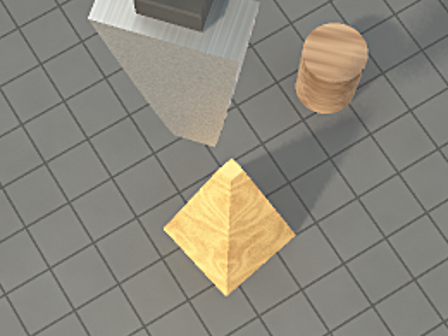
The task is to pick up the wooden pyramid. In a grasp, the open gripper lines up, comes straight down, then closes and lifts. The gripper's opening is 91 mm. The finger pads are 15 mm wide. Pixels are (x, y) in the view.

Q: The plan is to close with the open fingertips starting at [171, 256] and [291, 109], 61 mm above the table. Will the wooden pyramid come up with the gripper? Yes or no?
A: Yes
